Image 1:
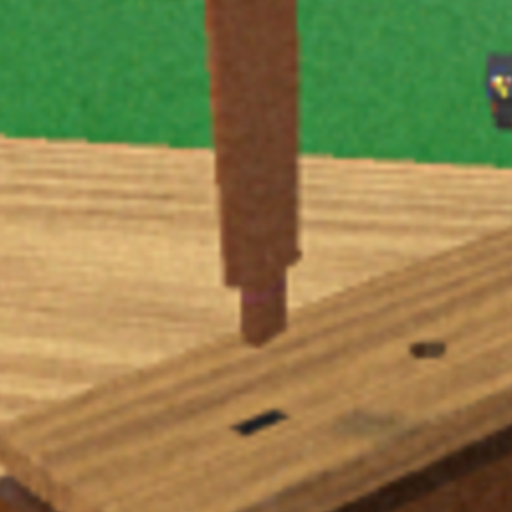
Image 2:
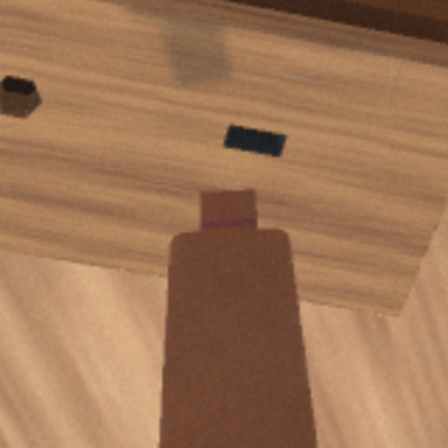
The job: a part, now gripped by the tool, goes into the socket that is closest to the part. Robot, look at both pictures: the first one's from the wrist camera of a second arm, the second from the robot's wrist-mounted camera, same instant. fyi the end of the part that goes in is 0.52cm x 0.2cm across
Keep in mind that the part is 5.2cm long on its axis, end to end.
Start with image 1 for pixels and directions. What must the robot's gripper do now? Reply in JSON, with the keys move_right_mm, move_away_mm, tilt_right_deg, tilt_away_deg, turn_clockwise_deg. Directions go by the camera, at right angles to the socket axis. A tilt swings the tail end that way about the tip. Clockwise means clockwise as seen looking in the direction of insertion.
{"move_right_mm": -1.0, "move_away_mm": -3.3, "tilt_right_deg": 0, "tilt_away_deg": -3, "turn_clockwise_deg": 18}

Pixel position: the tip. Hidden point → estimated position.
(265, 337)

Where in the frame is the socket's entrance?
(259, 422)

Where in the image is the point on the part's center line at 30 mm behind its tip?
(253, 30)

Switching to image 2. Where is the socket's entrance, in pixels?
(255, 141)

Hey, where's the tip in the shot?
(228, 198)

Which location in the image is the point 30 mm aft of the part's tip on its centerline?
(237, 441)

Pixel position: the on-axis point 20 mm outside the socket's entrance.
(274, 266)

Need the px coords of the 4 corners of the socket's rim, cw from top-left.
(229, 124), (287, 134), (280, 157), (222, 147)

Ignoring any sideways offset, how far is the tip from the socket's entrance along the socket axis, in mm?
8.0 mm

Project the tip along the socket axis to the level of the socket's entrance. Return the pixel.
(222, 153)

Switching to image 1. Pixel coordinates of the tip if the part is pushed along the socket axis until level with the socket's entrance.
(268, 406)

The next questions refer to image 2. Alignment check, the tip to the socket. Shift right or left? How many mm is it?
Right, 3.3 mm

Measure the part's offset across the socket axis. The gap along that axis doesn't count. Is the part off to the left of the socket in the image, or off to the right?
It's off to the left.
